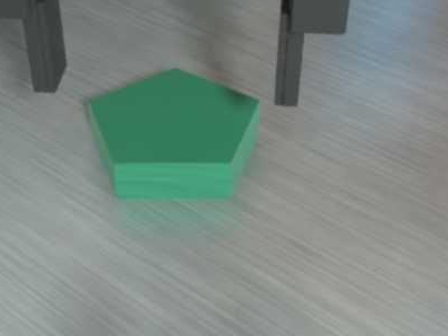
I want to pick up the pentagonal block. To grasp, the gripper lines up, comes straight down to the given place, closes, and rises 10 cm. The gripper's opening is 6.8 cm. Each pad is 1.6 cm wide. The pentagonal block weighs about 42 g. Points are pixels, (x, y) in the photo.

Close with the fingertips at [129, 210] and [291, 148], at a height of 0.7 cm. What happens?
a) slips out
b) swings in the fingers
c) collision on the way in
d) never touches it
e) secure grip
a
